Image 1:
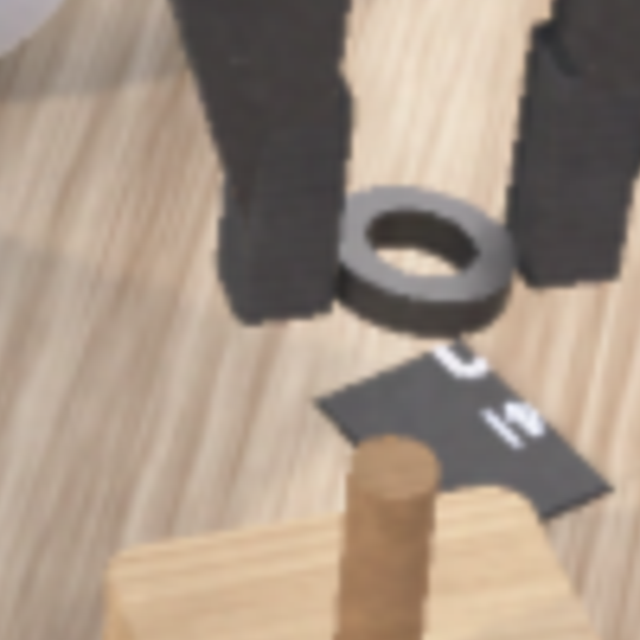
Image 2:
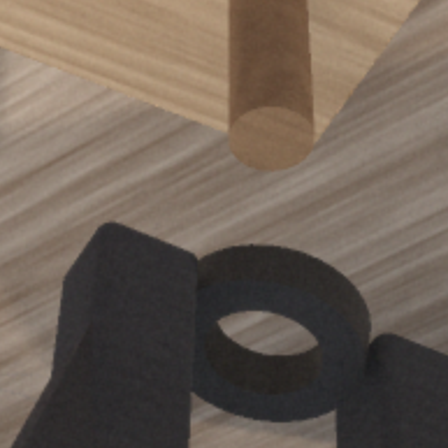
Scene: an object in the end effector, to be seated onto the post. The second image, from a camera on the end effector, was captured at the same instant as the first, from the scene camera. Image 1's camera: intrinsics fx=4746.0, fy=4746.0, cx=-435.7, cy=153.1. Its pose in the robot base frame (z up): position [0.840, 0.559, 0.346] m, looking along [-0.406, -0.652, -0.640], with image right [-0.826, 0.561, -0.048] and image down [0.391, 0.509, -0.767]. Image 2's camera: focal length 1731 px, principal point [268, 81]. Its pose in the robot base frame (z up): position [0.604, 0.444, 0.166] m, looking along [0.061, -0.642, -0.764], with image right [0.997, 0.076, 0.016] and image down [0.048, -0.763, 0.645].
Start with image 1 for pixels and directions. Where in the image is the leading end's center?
[411, 282]
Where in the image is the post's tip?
[393, 467]
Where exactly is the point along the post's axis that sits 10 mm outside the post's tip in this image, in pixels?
[400, 386]
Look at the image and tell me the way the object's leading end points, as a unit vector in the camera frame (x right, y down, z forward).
[-0.10, 0.82, 0.57]
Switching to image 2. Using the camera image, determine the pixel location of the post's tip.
[271, 139]
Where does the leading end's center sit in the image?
[271, 315]
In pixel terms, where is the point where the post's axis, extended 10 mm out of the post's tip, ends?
[273, 214]
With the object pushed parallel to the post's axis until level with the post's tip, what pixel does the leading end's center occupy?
[267, 140]
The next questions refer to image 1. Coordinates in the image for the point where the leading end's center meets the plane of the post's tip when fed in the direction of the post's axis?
[395, 464]
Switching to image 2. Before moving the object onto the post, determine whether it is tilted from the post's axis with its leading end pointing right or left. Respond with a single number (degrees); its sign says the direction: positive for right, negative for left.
10
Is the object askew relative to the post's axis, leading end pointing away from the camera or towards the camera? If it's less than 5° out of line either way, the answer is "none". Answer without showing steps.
none
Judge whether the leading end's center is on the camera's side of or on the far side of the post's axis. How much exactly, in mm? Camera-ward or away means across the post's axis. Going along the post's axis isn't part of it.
far side, 0.1 mm
